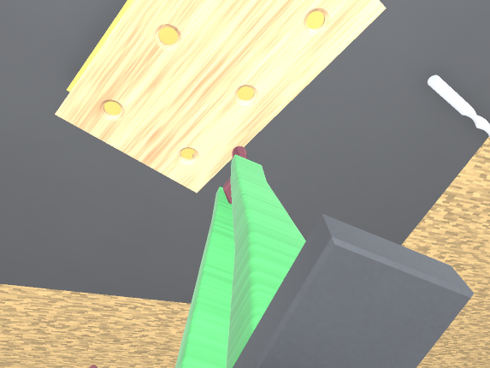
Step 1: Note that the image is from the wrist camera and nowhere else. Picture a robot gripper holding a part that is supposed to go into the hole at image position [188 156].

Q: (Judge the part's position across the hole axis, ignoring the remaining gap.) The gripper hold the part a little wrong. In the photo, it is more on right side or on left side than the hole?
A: Right side
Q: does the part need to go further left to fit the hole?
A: yes
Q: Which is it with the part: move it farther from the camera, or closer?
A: Move it farther from the camera, 10.6 mm.
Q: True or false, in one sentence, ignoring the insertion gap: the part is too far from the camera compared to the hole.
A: False, it is not too far from the camera.
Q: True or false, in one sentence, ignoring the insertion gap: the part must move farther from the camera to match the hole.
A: True, it must move farther from the camera.
